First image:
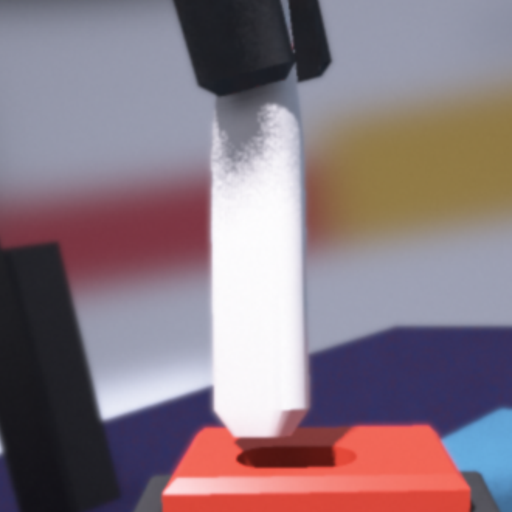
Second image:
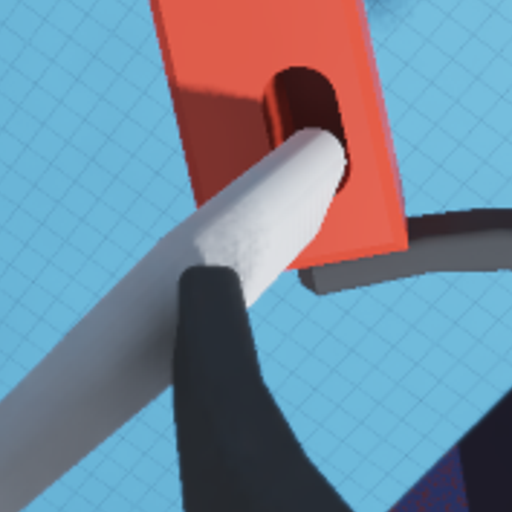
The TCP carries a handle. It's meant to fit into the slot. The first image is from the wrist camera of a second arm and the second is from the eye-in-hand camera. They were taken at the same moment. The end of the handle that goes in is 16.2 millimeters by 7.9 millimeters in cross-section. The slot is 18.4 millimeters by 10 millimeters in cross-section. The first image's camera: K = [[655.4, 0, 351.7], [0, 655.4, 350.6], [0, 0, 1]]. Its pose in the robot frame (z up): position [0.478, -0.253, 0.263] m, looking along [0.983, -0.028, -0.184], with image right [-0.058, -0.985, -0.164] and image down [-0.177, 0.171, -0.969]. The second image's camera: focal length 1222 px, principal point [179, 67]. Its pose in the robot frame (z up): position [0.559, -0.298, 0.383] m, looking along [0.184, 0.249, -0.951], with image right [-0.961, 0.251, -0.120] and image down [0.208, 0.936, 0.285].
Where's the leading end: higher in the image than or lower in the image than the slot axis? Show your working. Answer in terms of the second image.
Leading end at [311, 178], slot at [306, 134]
Gap along the axis ≈ 3.3 mm
Pushed straight in, it lands at [313, 173]
Its miss has a component of 38.7 px toward the bottom of the picture
Scale that way ≈ 7.46 px/mm
Offset = 38.7 / 7.46 = 5.2 mm
So: Lower
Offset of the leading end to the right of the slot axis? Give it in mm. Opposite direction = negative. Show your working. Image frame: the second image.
Leading end at [311, 178], slot at [306, 134]
Gap along the axis ≈ 3.3 mm
Pushed straight in, it lands at [313, 173]
Its miss has a component of 7.7 px to the right
Scale that way ≈ 7.62 px/mm
Offset = 7.7 / 7.62 = 1.0 mm
So: 1.0
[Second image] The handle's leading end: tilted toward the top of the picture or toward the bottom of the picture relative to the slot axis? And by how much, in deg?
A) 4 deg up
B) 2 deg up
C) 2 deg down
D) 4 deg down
A
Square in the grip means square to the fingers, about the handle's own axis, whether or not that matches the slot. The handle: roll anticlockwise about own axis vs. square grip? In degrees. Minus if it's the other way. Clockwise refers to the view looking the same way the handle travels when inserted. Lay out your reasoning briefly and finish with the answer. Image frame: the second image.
Across its leading end, its midline runs from [295, 170] to [328, 186]
Square in the fingers, that would run from [294, 175] to [329, 181]
So it's rolled about 17° clockwise
So: -17
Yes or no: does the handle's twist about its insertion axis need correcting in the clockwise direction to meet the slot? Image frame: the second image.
No
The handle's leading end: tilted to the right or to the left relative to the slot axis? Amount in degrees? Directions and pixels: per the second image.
Right, 14 deg
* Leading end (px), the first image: [261, 435]
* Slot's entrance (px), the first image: [296, 456]
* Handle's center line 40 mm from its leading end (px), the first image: [257, 176]
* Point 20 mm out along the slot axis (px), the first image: [295, 326]
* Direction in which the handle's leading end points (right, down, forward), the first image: [0.03, 1.00, -0.07]
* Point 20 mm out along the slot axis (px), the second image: [295, 165]
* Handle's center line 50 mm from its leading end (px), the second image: [154, 324]
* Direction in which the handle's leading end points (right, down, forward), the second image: [0.39, -0.19, 0.90]
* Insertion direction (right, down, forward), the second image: [0.16, -0.12, 0.98]
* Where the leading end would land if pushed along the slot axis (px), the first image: [261, 456]
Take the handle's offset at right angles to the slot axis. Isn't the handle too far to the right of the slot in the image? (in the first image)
No
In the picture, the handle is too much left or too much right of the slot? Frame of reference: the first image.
Too much left
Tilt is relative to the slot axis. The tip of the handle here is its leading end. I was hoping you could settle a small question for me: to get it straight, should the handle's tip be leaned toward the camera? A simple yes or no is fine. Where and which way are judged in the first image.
No
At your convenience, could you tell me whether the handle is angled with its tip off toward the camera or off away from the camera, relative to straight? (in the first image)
Toward
